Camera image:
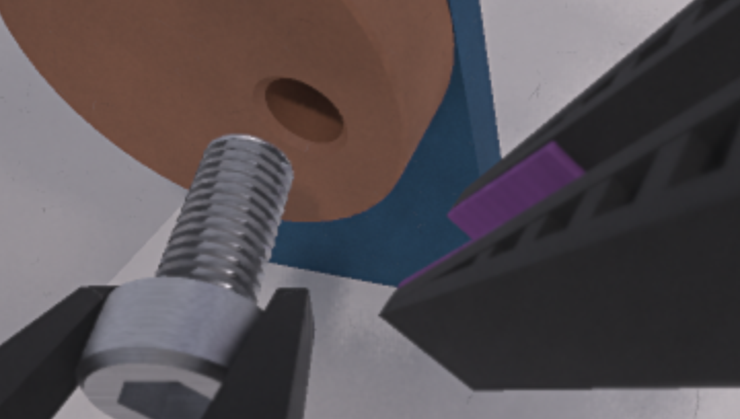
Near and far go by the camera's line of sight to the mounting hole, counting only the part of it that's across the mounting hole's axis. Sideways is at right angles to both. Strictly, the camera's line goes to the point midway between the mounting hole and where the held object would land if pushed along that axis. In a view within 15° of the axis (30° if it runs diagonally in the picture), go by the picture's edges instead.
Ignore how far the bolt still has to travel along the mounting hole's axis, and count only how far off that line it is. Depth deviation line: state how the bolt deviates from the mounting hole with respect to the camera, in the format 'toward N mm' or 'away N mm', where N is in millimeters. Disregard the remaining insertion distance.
toward 5.0 mm

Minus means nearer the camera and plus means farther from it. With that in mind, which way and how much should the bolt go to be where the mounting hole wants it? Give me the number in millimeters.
+5.0 mm

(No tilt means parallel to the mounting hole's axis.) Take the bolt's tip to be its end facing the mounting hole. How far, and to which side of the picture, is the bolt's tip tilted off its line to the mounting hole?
12° to the left

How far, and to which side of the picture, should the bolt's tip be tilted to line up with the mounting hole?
12° to the right

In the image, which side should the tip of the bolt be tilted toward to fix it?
Right

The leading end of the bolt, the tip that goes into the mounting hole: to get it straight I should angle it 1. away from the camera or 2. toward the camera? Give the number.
2

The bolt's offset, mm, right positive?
-2.4 mm

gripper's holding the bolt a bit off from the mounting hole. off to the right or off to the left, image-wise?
to the left

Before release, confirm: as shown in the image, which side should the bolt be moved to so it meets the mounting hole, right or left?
Right
